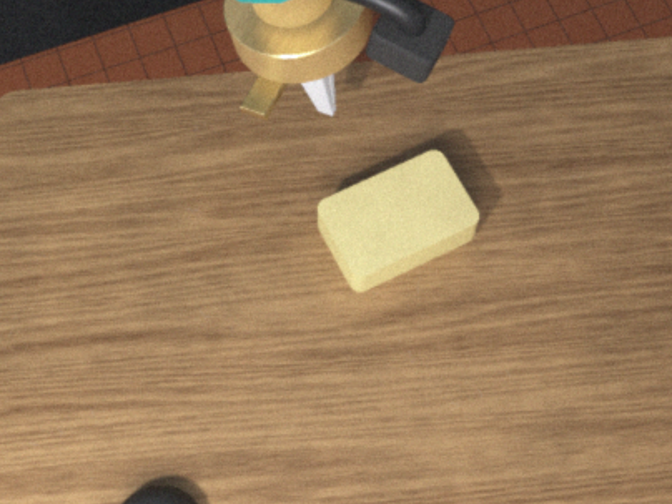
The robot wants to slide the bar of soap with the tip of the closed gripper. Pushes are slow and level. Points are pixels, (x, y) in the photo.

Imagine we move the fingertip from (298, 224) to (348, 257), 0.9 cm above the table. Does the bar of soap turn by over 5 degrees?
Yes.
